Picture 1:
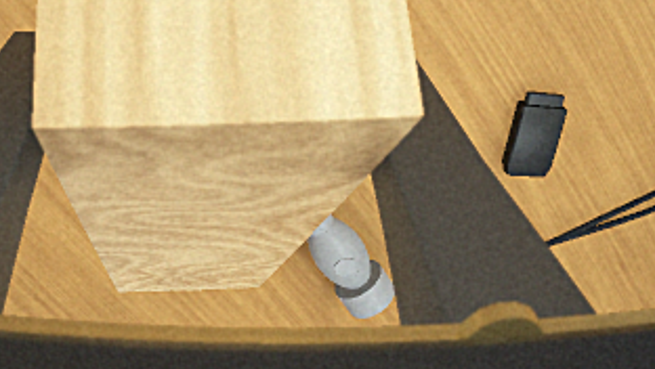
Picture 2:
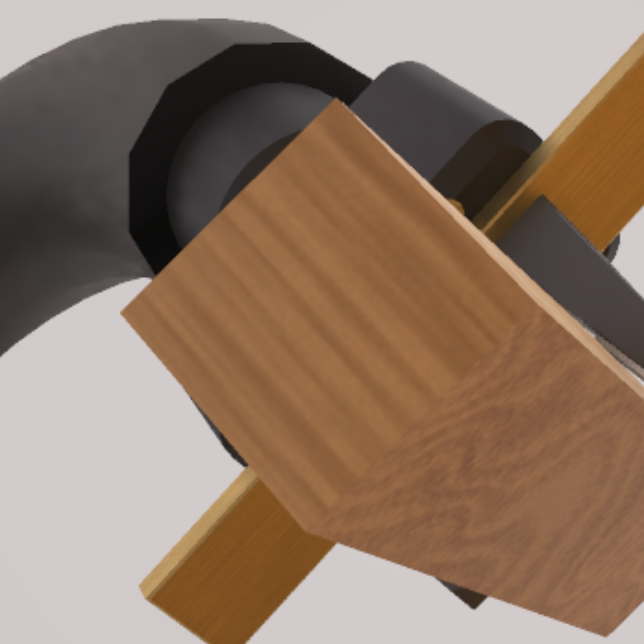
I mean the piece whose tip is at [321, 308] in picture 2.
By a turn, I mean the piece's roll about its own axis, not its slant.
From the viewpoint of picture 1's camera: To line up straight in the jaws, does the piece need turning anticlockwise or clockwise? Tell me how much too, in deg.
4° clockwise
